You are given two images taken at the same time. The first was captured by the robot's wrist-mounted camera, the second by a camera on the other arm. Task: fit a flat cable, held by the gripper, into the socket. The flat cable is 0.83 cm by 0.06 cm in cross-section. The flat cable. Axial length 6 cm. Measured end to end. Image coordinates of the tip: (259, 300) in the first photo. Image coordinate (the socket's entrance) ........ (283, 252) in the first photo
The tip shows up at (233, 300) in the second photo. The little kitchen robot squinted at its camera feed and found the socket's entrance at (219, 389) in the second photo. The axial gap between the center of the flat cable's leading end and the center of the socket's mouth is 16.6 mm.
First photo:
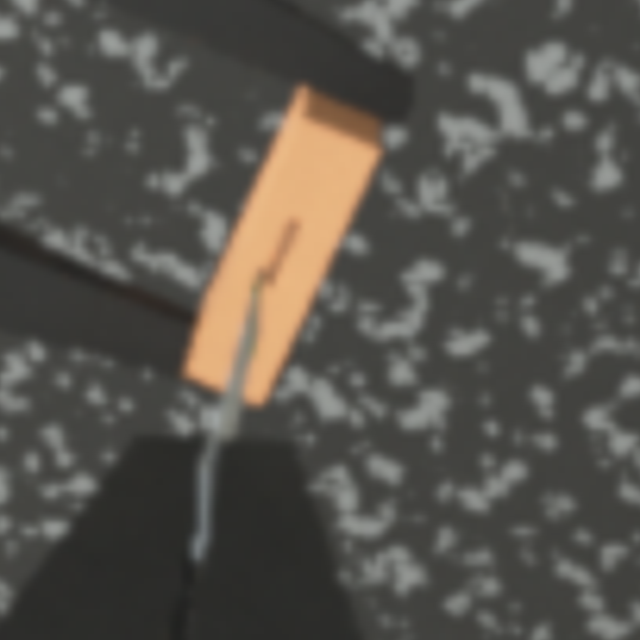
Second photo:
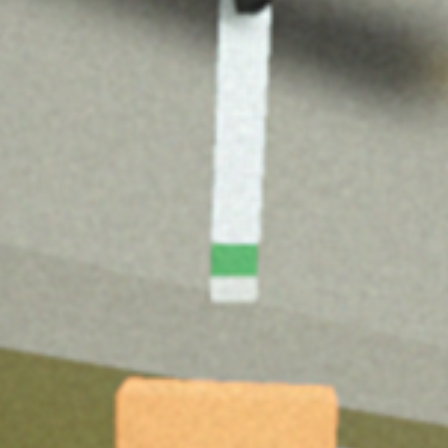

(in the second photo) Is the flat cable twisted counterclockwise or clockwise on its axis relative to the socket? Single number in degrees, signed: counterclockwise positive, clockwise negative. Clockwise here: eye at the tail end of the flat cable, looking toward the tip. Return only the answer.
21

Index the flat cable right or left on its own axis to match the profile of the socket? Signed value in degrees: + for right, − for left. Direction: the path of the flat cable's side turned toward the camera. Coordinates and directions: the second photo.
-21

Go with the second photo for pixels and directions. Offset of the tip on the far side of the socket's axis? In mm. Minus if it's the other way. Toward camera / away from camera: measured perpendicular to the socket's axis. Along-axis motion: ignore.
-1.7

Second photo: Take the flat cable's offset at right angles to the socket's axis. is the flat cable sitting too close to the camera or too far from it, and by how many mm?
too close to the camera, 1.7 mm
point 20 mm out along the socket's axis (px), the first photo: (276, 300)
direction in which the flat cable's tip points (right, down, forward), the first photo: [0.05, -0.24, 0.97]
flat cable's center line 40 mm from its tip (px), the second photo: (243, 58)
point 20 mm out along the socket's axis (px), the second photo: (222, 279)
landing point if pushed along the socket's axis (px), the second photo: (230, 392)
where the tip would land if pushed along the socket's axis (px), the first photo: (266, 260)
